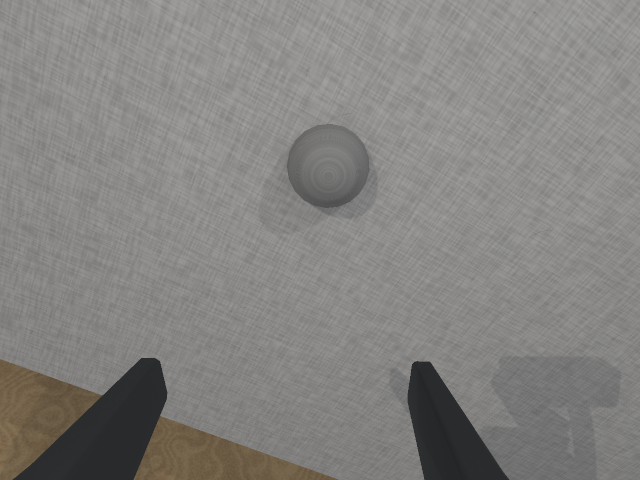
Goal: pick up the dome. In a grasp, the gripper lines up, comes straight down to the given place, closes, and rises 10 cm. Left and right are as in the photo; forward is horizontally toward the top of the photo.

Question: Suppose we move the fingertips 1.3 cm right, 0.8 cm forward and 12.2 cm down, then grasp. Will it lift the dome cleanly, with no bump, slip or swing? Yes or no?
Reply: No

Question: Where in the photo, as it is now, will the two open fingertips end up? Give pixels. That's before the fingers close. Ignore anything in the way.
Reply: (268, 211) and (386, 212)

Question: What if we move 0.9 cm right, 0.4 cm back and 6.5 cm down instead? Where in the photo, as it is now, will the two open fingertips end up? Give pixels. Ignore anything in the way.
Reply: (243, 276) and (396, 278)

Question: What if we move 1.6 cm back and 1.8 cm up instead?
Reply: (146, 474) and (418, 478)

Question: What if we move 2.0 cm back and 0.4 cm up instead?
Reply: (169, 438) and (405, 441)

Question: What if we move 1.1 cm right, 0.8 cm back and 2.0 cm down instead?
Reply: (224, 351) and (426, 354)
